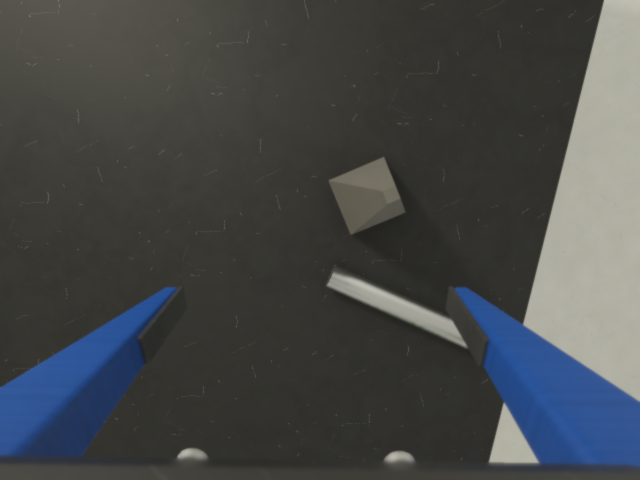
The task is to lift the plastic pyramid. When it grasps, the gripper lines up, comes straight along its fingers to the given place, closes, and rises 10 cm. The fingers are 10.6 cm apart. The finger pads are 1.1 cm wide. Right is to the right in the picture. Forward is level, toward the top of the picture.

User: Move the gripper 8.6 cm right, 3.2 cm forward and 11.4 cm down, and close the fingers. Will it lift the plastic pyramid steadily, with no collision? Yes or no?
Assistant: No

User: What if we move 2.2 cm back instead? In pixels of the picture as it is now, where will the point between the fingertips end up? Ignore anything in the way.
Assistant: (315, 350)

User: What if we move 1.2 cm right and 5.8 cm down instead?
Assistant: (338, 268)
